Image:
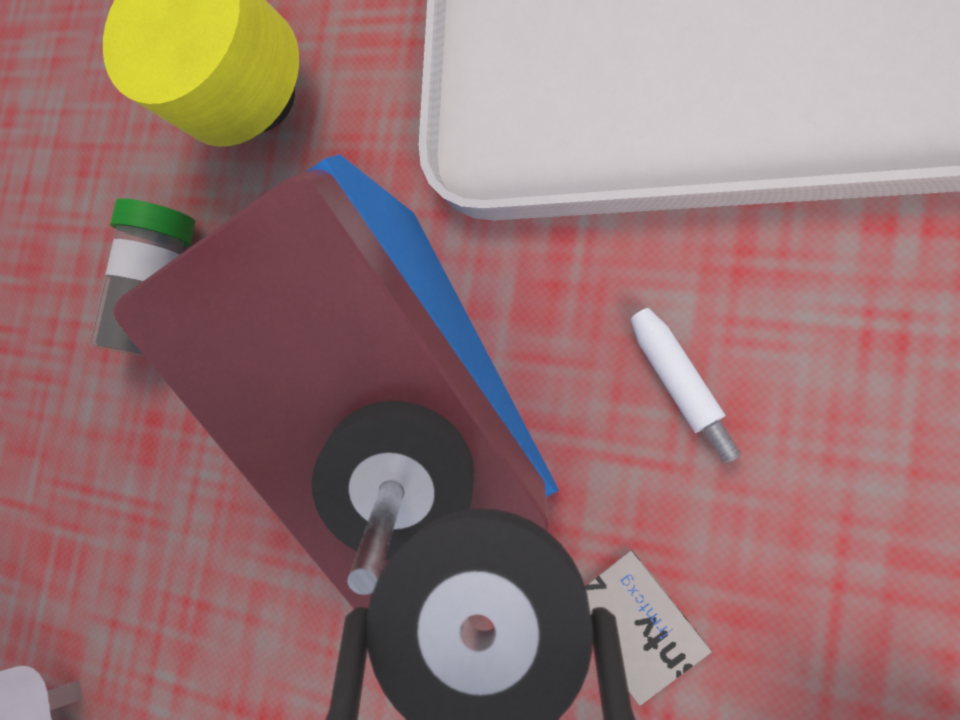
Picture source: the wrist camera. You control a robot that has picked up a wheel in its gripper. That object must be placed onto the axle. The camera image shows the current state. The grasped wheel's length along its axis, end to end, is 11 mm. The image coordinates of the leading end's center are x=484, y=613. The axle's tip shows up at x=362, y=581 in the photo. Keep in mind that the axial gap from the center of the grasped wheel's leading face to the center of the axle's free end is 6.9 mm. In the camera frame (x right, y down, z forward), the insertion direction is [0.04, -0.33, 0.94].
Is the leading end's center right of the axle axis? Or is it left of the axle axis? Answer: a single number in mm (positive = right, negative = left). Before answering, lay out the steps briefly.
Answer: Leading end at x=484, y=613, axle at x=362, y=581
Gap along the axis ≈ 6.9 mm
Pushed straight on, it lands at x=485, y=589
Its miss has a component of 122.1 px right
Scale that way ≈ 5.3 px/mm
Offset = 122.1 / 5.3 = 23.0 mm
=> 23.0
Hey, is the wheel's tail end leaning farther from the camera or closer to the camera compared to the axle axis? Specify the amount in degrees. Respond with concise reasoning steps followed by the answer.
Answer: If it were straight, the wheel would be seen about 38° from end-on
It's seen about 17° from end-on
Its tail end leans 38 - 17 = 21° closer to the camera, so its leading end points farther from the camera
=> 21° closer
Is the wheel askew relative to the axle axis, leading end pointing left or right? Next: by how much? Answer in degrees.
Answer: 7° right
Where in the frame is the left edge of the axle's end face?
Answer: x=347, y=579
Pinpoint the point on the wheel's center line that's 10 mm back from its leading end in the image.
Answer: x=478, y=631
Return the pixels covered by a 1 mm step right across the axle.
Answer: 5.3
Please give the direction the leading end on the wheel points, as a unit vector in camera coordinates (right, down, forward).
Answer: [0.10, 0.05, 0.99]
